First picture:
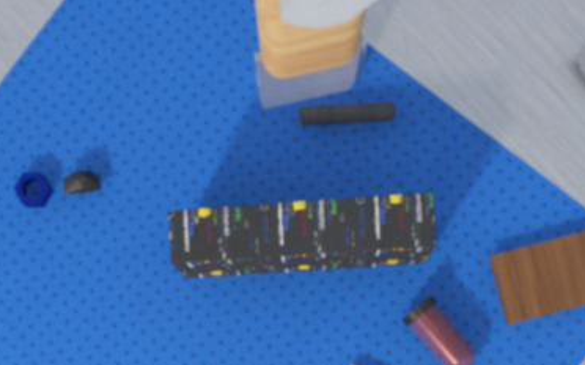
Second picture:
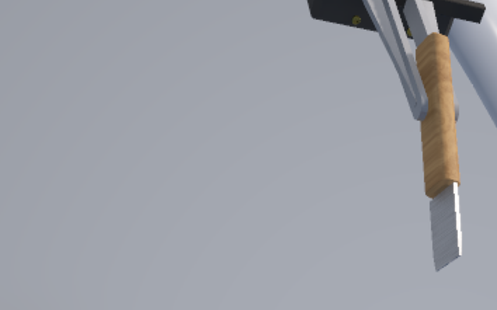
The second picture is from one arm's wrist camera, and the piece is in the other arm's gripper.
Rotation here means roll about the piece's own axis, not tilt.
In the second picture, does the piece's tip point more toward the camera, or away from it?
toward
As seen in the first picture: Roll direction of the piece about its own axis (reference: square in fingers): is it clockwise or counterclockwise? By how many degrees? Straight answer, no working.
counterclockwise, 10.0°
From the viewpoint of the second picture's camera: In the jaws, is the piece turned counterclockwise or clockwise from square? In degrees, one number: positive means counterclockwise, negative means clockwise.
-10.0
